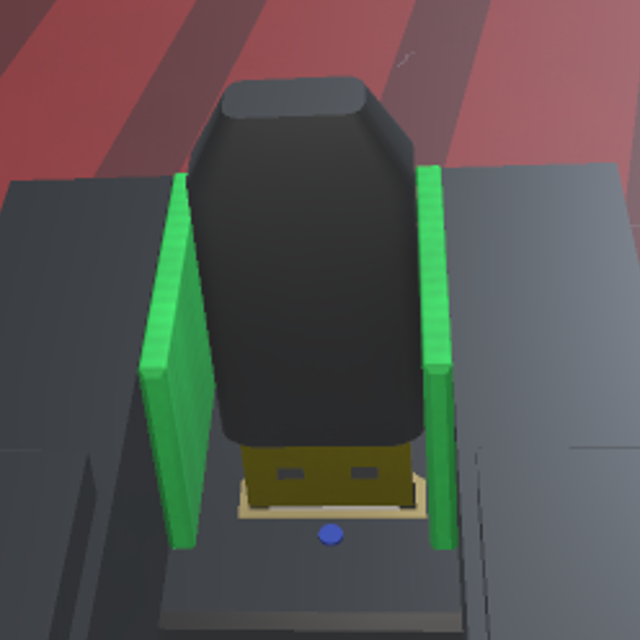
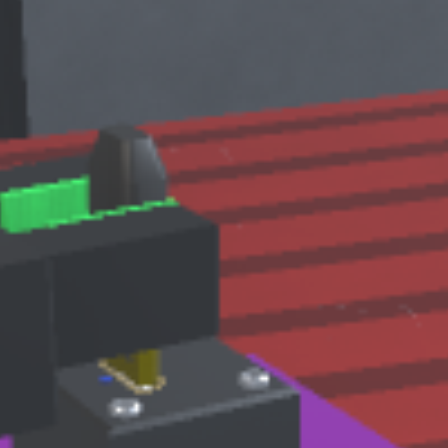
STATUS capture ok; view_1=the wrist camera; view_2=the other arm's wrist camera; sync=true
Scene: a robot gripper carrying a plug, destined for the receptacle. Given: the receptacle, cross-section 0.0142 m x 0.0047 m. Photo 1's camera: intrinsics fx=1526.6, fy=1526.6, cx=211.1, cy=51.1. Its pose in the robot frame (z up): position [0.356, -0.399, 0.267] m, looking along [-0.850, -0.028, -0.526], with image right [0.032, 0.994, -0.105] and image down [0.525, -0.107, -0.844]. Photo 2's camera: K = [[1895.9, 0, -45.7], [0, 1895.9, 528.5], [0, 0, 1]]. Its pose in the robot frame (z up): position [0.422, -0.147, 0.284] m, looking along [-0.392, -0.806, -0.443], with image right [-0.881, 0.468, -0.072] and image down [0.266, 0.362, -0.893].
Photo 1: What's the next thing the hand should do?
It's lined up and straight, so push it straight in.
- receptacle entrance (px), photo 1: (332, 488)
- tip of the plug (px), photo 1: (331, 487)
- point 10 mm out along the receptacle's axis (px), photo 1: (324, 405)
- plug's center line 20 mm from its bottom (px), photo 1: (314, 313)
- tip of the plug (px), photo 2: (133, 373)
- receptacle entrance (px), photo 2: (134, 374)
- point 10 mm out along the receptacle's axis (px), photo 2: (132, 317)
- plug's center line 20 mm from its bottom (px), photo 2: (129, 258)
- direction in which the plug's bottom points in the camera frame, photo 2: [0.07, 0.89, 0.44]
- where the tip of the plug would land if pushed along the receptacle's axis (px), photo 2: (133, 374)
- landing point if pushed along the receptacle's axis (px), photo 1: (331, 489)
